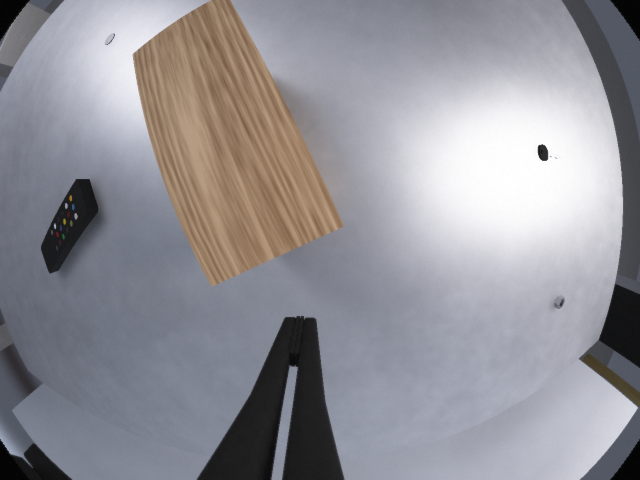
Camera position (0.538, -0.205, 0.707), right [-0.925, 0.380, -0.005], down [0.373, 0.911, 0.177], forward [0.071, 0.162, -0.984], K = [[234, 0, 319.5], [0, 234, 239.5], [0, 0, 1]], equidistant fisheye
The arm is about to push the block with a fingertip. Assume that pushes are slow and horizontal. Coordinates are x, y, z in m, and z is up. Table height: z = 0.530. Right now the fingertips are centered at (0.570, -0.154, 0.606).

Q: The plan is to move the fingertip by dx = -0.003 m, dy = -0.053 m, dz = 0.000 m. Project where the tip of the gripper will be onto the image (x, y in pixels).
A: (259, 220)

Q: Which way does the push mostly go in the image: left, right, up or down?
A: up

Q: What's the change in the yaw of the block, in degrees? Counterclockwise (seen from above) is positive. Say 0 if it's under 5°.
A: 0

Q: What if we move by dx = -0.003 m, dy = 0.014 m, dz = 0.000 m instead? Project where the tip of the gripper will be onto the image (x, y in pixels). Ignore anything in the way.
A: (318, 342)

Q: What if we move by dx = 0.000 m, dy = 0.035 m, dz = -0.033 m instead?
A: (325, 338)

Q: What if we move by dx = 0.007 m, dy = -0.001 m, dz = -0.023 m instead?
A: (291, 304)

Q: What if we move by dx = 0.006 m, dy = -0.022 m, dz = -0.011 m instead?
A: (274, 280)
